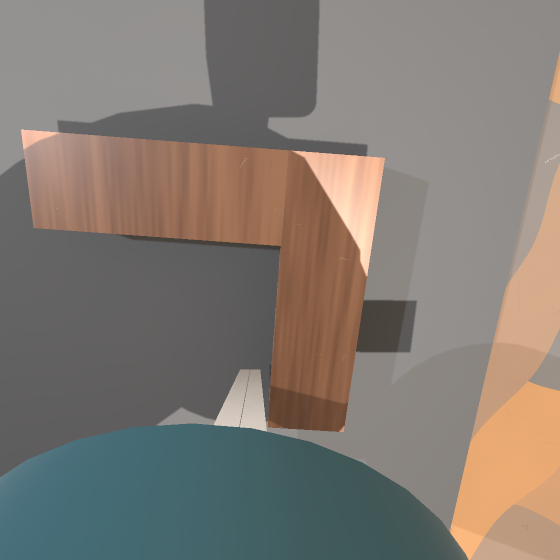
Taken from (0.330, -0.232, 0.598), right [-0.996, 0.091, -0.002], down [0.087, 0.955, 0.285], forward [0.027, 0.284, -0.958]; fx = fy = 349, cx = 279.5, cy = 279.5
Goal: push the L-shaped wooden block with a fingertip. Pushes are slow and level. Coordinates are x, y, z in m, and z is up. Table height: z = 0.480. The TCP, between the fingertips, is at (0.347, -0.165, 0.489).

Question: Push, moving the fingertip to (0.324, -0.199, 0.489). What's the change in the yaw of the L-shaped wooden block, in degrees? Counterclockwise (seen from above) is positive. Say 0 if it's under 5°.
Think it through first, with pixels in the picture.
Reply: The push goes from (250, 375) to (308, 278).
In the picture, it goes mostly up.
The center of mass is at (253, 251).
The push's line passes right of the center of mass.
Pushing up, right of the center of mass, turns it counterclockwise.
Answer: 18
